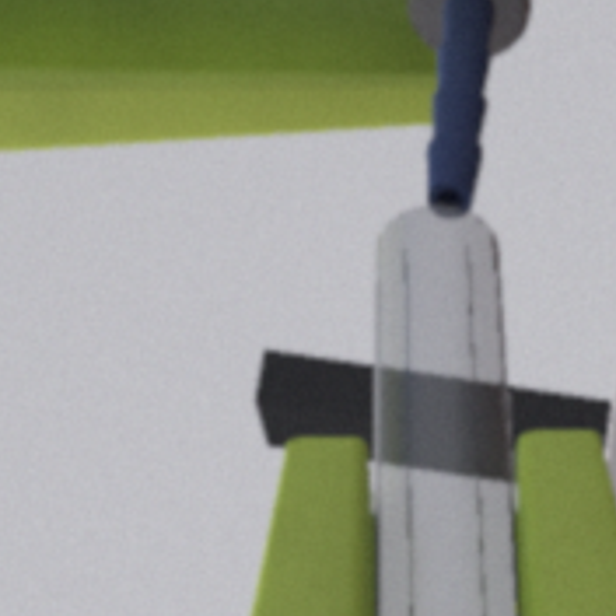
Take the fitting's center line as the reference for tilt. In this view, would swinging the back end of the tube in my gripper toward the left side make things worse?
No

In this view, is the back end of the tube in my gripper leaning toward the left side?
No

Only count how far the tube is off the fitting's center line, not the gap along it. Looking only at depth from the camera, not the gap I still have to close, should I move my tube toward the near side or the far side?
Toward the near side.

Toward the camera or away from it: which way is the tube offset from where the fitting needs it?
Away
